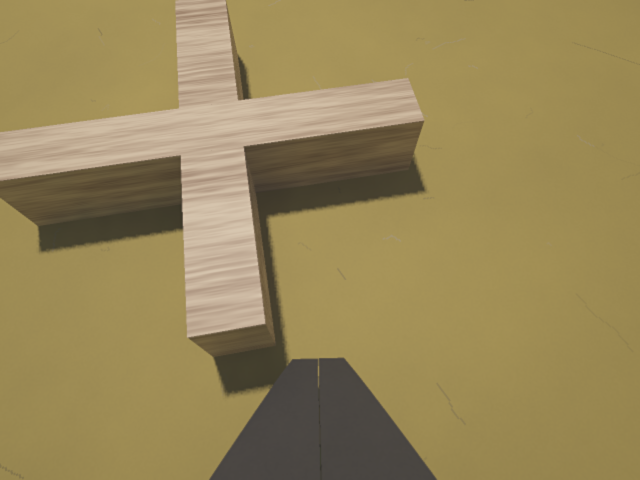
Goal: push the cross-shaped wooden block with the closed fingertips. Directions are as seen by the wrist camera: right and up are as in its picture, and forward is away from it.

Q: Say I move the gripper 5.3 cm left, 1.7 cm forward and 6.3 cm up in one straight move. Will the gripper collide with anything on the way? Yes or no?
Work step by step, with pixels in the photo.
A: Path of the gripper's tip: [318, 369] to [149, 150]
Height above the table: 1.2 cm to 2.5 cm
After 1.0 cm, a finger hits the cross-shaped wooden block at [268, 331].
Answer: Yes

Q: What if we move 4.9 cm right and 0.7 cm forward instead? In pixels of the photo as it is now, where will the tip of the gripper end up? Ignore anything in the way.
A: [486, 361]
